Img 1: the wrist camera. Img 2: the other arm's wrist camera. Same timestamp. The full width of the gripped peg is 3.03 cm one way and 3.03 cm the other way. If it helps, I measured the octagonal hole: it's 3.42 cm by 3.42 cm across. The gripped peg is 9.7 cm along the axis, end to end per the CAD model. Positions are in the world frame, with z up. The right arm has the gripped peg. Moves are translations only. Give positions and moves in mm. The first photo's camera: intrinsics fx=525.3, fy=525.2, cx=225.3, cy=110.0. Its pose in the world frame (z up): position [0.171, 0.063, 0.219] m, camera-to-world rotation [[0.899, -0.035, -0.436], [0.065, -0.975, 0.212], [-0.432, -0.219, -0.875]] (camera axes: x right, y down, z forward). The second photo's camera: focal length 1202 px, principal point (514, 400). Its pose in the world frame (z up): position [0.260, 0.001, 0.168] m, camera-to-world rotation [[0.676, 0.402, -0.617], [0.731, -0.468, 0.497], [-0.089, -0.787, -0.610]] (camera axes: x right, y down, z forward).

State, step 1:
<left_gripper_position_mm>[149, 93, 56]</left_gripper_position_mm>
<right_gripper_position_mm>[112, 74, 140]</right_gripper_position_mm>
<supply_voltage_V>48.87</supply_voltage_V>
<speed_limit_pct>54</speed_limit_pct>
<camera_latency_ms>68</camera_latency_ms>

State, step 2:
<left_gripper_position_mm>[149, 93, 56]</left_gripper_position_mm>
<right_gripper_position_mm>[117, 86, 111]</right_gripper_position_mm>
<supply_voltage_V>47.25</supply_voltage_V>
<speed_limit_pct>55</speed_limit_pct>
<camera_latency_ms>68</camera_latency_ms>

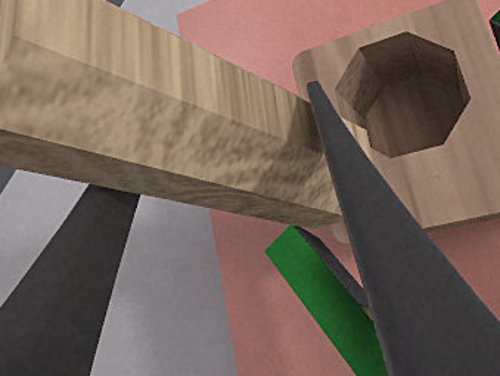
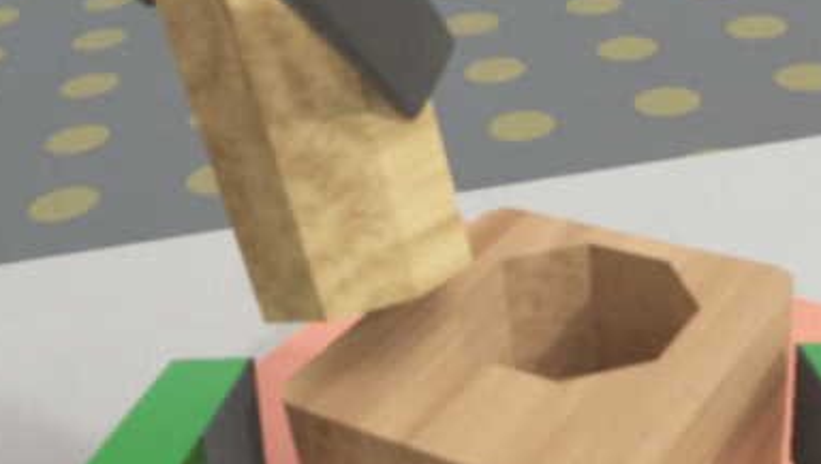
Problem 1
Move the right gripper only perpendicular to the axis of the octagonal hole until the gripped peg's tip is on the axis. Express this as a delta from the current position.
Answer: [19, 23, 0]
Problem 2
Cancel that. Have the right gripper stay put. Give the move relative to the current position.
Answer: [0, 0, 0]
